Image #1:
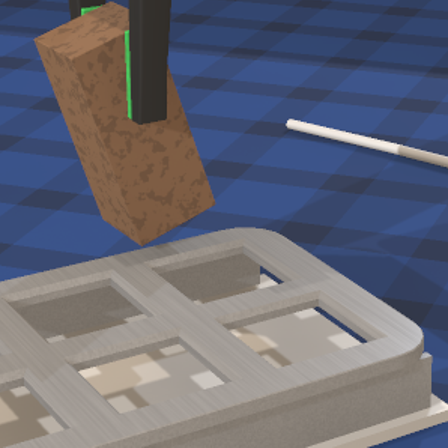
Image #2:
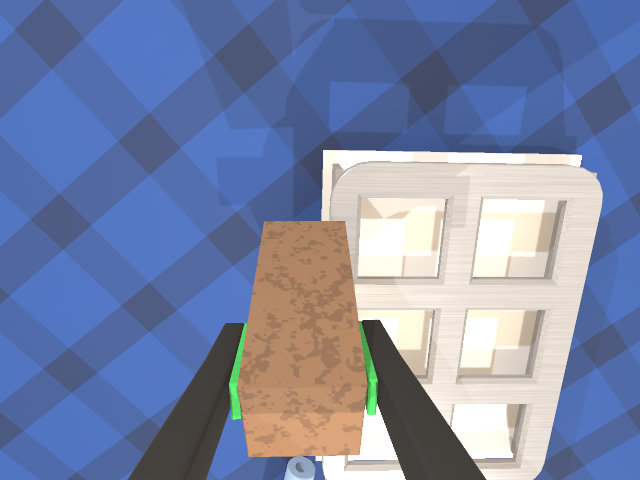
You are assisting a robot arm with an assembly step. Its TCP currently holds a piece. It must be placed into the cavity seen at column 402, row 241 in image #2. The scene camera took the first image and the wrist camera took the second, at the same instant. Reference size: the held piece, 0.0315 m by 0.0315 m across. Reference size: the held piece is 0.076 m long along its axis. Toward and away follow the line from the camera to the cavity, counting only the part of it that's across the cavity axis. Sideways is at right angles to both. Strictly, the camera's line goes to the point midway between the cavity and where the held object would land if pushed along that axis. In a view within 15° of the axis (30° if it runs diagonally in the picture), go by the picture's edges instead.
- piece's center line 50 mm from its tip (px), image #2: (304, 348)

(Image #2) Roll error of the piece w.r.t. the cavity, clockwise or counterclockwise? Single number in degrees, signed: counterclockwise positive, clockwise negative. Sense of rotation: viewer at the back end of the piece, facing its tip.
1

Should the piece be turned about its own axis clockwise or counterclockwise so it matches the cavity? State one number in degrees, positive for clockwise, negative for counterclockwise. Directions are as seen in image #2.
1
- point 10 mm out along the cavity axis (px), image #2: (408, 248)
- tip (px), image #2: (305, 253)
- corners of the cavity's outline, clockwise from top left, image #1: (150, 262), (242, 240), (295, 277), (199, 301)
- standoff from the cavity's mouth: 7.5 mm
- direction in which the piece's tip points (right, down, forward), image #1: [0.25, 0.86, 0.44]
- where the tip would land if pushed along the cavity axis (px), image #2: (304, 247)
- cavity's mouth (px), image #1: (222, 269)
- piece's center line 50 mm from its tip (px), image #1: (115, 93)

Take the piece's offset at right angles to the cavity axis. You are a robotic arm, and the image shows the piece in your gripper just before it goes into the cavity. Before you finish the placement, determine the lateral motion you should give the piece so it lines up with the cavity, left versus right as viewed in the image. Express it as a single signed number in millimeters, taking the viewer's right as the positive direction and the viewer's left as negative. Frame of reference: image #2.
+39.8 mm

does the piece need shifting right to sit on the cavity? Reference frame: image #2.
yes

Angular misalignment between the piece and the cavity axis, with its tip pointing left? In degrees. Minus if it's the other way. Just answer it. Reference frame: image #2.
-7
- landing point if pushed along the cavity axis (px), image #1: (159, 231)

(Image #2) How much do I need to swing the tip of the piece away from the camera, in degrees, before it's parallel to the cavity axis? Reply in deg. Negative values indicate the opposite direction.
16
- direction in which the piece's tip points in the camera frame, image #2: [-0.02, -0.56, 0.83]
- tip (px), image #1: (159, 212)
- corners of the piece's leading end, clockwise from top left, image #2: (264, 220), (345, 220), (342, 282), (269, 282)
